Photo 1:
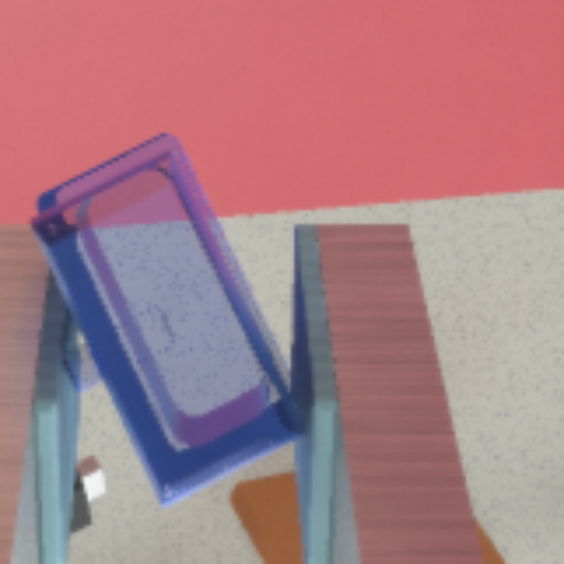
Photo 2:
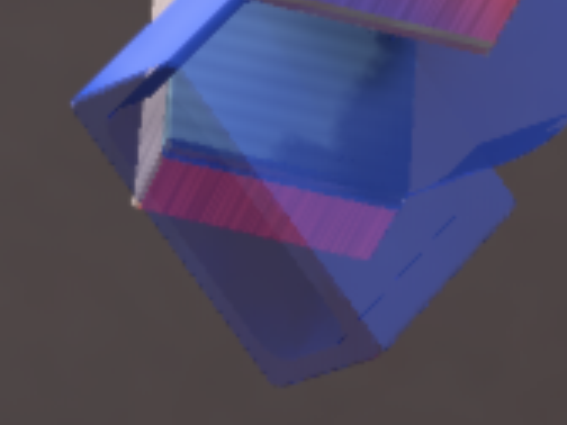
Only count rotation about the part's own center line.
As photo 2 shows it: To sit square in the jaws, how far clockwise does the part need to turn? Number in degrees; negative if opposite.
-26
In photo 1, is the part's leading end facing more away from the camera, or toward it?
Away
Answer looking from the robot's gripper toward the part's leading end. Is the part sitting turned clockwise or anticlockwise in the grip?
Anticlockwise
